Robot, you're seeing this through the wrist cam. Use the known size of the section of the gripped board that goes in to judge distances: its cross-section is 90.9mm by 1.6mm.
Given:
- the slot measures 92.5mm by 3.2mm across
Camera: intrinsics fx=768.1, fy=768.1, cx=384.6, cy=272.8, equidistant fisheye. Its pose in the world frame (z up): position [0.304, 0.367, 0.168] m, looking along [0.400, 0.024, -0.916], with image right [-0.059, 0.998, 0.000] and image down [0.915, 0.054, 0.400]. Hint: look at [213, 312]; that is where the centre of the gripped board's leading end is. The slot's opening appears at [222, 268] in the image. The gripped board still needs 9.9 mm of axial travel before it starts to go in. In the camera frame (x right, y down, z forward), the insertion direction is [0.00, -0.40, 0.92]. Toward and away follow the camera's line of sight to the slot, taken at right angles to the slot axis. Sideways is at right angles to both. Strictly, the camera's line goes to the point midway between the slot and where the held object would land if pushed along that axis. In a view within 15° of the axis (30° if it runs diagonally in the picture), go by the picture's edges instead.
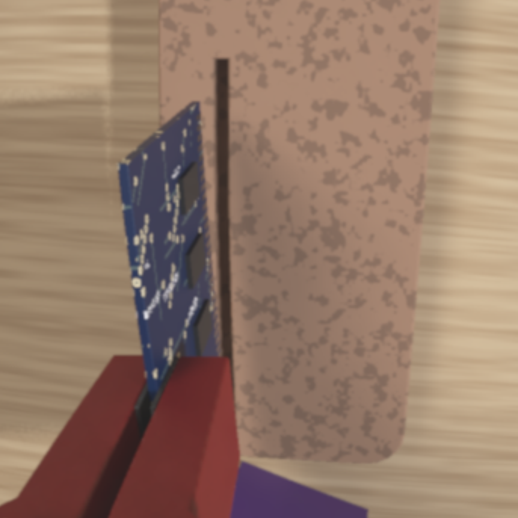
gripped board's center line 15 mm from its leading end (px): [199, 345]
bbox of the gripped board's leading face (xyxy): [192, 112, 235, 473]
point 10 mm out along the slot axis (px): [213, 286]
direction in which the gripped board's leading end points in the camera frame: [-0.02, -0.39, 0.92]
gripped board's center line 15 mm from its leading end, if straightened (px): [198, 346]
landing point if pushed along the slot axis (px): [222, 293]
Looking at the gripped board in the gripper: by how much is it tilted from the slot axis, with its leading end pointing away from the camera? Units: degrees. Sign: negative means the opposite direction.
1.1
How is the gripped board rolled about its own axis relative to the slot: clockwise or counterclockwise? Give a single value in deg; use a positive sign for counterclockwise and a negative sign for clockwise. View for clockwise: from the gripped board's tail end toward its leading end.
3.4
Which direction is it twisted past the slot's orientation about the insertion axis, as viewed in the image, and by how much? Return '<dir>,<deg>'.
counterclockwise,3.4
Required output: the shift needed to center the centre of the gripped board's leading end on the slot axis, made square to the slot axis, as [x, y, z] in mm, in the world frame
[-6.1, 0.3, 0.0]
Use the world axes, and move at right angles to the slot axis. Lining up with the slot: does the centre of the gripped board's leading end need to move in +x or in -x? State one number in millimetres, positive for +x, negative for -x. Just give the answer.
-6
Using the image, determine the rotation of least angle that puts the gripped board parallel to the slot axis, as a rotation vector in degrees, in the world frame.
[1, 1, 0]
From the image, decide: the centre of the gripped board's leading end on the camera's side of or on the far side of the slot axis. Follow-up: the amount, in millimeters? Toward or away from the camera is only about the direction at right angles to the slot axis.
far side, 6 mm
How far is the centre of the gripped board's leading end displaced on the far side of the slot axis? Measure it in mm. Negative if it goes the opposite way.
6
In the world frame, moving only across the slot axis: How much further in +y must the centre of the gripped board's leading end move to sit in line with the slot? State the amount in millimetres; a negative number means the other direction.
0
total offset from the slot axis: 6 mm
